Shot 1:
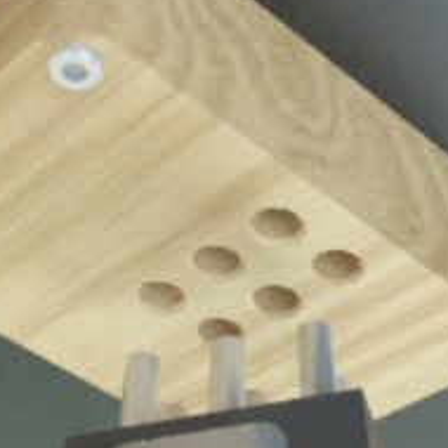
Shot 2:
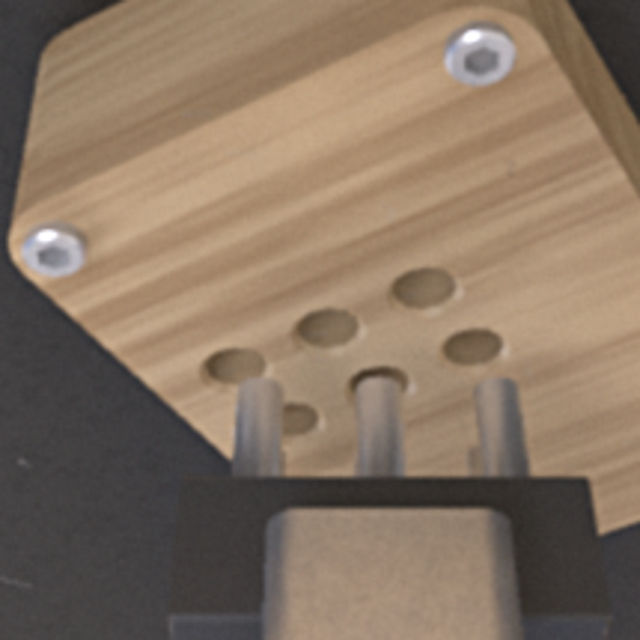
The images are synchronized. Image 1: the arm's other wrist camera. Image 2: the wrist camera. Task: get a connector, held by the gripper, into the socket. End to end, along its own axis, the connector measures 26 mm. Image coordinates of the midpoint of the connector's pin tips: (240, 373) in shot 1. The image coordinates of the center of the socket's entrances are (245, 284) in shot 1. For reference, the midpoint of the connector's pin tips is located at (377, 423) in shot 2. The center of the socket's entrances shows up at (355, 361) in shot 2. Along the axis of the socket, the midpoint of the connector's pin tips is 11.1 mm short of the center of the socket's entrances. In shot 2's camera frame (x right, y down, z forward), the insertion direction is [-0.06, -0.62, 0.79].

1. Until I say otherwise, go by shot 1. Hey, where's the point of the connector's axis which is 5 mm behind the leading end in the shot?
(240, 407)

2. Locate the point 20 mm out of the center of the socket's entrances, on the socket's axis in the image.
(239, 420)

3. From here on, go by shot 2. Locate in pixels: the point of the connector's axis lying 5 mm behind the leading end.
(378, 467)

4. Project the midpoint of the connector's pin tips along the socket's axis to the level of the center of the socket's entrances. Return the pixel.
(368, 338)

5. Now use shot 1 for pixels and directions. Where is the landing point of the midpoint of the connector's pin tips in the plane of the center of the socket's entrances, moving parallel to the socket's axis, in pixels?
(243, 302)

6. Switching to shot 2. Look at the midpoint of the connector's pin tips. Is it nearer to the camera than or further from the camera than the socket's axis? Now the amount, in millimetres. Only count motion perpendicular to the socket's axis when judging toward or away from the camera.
Nearer, 4 mm

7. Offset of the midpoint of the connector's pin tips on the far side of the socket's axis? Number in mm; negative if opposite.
-4

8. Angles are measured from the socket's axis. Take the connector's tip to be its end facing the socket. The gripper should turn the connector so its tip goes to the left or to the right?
So the tip goes to the left.

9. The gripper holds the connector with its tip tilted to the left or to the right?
The tip is tilted to the right.

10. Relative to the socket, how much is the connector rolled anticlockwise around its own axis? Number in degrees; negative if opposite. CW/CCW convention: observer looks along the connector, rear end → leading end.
-30

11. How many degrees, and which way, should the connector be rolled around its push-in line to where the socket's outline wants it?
30° counterclockwise.
